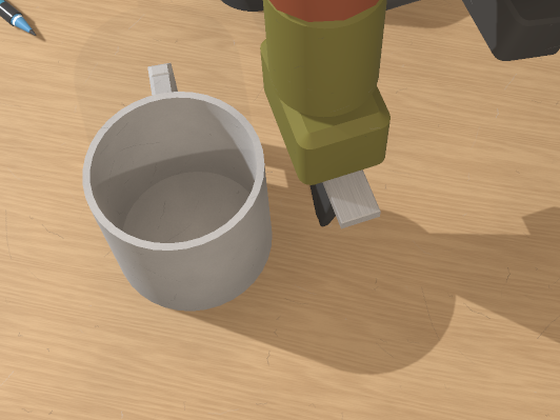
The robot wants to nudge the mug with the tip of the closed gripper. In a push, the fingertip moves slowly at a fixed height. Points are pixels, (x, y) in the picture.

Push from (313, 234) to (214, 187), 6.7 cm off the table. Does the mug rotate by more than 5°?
No.
